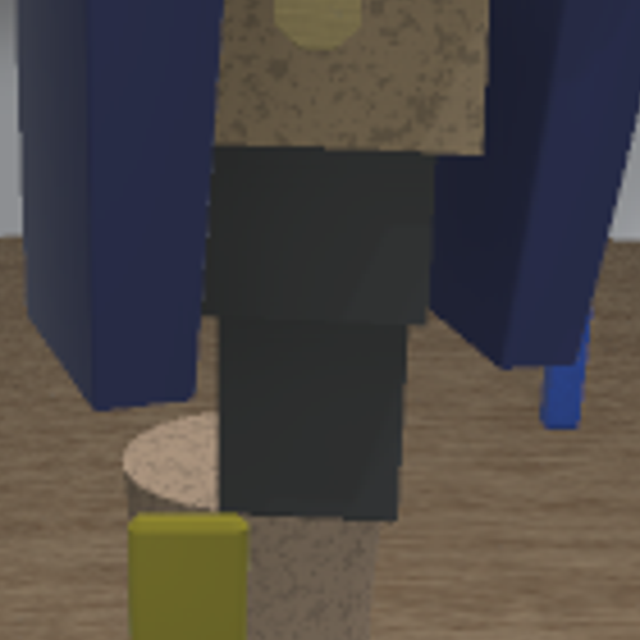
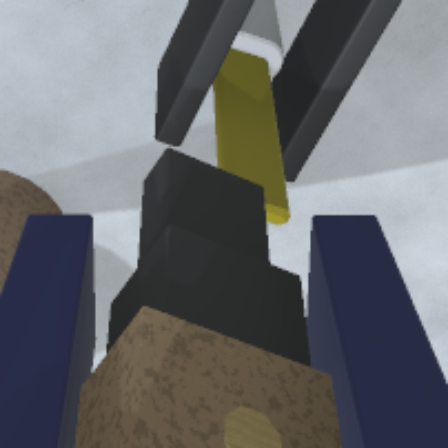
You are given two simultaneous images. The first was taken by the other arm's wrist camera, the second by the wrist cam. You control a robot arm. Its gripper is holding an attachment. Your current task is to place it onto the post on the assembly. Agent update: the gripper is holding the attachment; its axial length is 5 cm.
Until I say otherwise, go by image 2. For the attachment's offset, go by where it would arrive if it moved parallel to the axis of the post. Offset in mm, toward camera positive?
9.8 mm

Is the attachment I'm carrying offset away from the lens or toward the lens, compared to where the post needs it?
It's offset toward the lens.

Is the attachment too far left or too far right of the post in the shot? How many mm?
Left, 7.5 mm

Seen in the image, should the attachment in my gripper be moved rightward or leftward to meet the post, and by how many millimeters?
Rightward, 7.5 mm

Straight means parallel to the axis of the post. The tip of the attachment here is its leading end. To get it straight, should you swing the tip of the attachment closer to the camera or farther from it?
farther

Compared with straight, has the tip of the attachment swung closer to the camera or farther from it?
closer

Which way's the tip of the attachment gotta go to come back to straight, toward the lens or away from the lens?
Away

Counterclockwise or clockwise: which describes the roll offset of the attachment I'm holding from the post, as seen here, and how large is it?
Clockwise, 7.2°.

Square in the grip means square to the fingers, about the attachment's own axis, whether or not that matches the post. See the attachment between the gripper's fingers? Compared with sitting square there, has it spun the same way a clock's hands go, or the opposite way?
It has spun the same way as a clock's hands, by 27.8°.

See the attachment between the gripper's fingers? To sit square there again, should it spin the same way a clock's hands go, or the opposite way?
It should spin the opposite way to a clock's hands, by 27.8°.
